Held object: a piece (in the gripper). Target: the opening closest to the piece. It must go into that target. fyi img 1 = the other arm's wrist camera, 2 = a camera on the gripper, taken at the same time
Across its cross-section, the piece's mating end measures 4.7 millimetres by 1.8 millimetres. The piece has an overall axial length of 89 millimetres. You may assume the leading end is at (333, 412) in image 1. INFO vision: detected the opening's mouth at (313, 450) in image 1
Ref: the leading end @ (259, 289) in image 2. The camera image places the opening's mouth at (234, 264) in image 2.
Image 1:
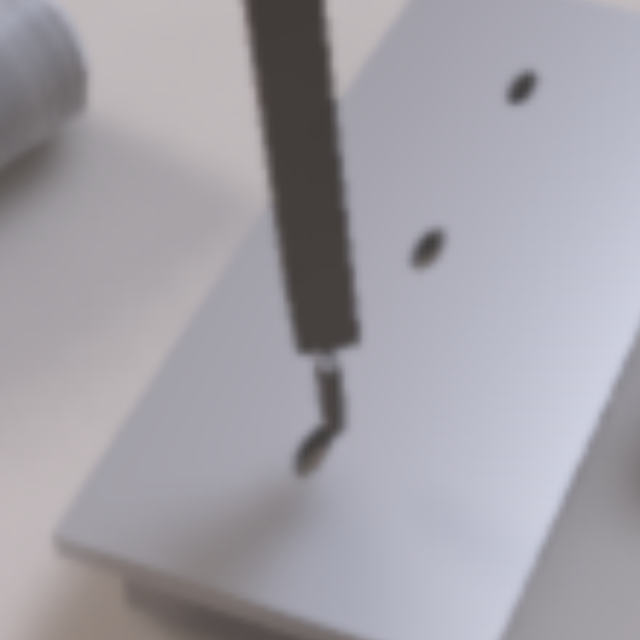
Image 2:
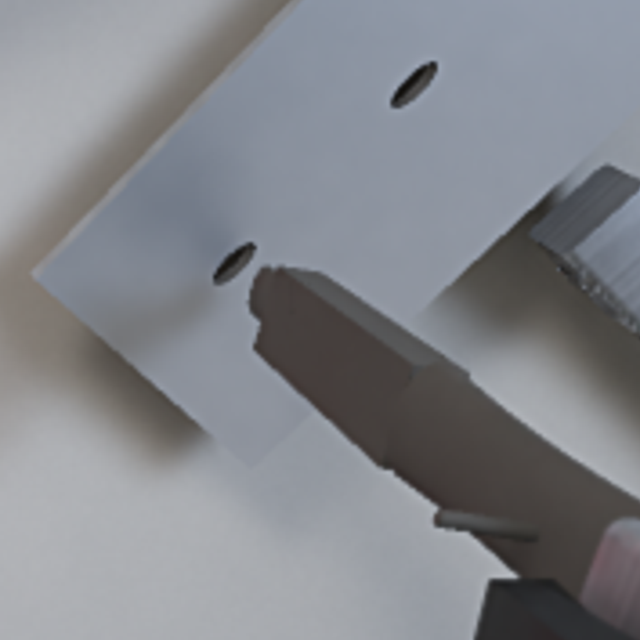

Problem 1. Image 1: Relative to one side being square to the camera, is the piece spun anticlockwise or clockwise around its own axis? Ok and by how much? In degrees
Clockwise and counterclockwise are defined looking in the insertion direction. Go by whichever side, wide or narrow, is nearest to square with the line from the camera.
3° anticlockwise
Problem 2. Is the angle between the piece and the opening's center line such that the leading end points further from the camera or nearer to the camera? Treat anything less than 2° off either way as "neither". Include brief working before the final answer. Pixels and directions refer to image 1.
Leading end at (333, 412)
20 mm back along its center line: (303, 170)
If it were straight, that would be at (324, 182)
The difference has a component of 13.1 px further from the camera
At about 11.21 px/mm, that's 13.1 / 11.21 = 1.2 mm
Its tail end leans asin(1.2 / 20) = 3° that way, so its leading end points nearer to the camera
Answer: nearer
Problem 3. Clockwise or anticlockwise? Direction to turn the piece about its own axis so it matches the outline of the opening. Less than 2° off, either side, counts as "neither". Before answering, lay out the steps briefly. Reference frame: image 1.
Across its leading end, its midline runs from (320, 414) to (346, 409)
Matched to the opening, that would run from (321, 409) to (345, 415)
So it's rolled about 31° anticlockwise
Answer: clockwise
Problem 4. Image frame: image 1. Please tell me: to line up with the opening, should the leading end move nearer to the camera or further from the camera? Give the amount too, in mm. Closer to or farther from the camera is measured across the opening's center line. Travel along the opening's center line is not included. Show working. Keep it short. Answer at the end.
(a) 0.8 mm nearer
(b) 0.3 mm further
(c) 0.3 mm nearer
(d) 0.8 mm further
Image 1: leading end at (333, 412), opening at (313, 450)
Image 2: leading end at (259, 289), opening at (234, 264)
Let g be the gap along the axis, d the offset away from image 1's camera, and s the offset to the right in image 1
s ≈ 1.4 mm
In image 1 it looks 2.4 mm out along the axis: 0.65 g + 0.76 d - 0.01 s = 2.4
In image 2 it looks 0.1 mm across the axis (down is positive): -0.9 d - 0.43 s = 0.1
Solving: g = 4.6 mm, d = -0.8 mm
Answer: d
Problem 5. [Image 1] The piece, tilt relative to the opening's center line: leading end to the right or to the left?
right
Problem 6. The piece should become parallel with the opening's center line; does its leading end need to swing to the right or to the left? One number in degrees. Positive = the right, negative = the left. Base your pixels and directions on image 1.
-3
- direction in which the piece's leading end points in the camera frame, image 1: [0.08, 0.58, 0.81]
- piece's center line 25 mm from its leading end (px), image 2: (343, 356)
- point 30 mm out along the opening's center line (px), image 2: (342, 367)
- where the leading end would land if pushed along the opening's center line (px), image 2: (244, 275)
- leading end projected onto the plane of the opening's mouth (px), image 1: (334, 457)
